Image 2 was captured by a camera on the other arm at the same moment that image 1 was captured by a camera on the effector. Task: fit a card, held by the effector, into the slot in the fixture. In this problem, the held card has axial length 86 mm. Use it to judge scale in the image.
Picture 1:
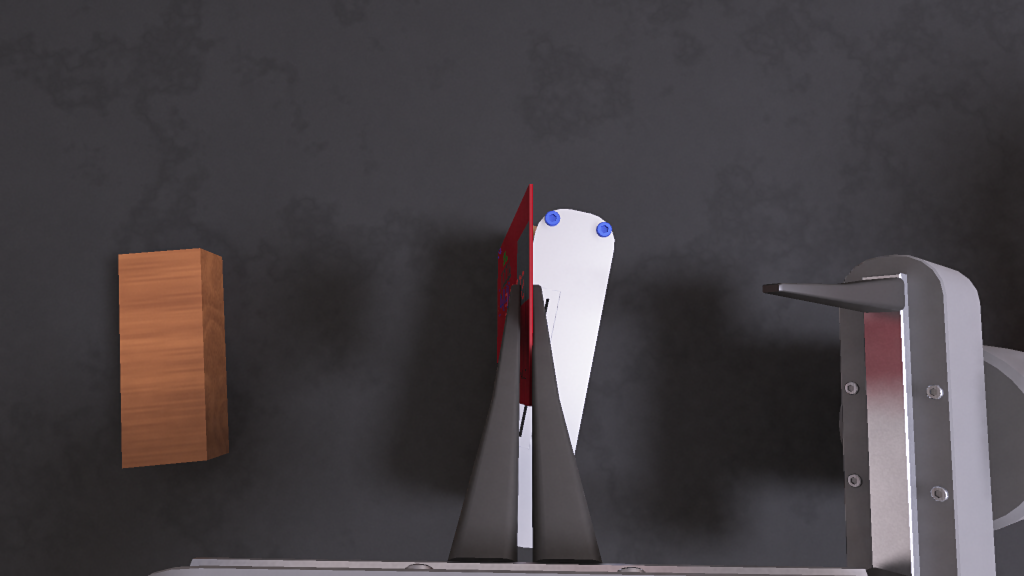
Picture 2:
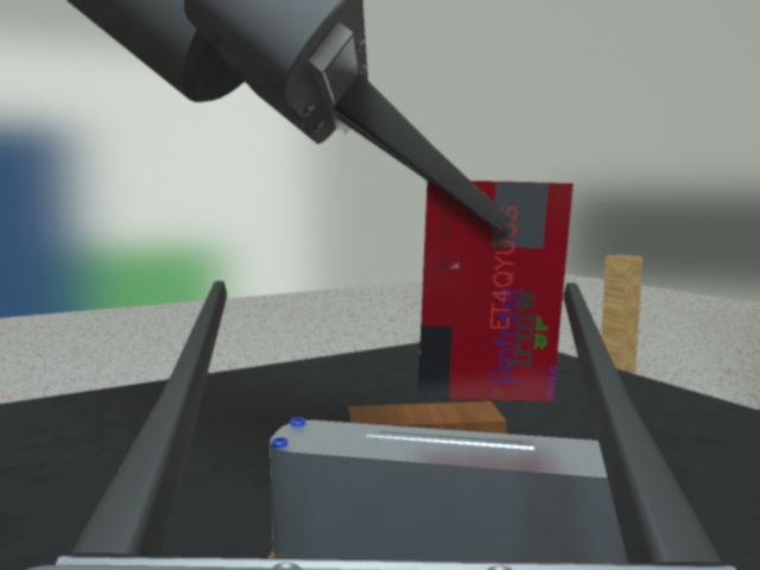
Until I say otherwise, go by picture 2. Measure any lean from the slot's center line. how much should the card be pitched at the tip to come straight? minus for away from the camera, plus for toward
+3.9°
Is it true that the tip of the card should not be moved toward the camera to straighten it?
No
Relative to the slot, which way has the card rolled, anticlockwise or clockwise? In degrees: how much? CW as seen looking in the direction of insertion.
Anticlockwise, 11.4 degrees
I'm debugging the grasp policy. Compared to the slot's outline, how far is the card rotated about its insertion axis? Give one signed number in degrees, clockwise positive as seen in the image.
-11.4°
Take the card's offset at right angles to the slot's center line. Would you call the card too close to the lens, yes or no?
No
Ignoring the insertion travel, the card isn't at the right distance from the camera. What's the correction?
Bring it closer to the camera.
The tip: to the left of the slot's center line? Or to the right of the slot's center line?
Right
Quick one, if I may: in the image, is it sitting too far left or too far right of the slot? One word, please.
right
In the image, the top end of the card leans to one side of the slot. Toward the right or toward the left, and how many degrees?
Toward the right, 2.2°
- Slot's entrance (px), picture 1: (534, 366)
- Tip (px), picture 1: (498, 324)
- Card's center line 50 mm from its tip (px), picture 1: (513, 308)
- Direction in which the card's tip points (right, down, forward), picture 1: [-0.11, 0.15, 0.98]
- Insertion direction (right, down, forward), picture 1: [-0.04, 0.12, 0.99]
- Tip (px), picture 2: (485, 399)
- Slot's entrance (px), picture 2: (449, 436)
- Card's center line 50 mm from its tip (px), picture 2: (493, 276)
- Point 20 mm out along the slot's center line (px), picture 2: (450, 385)
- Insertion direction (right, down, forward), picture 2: [0.00, 0.99, 0.15]
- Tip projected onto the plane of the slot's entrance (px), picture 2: (484, 423)
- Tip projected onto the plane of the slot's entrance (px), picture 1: (498, 325)
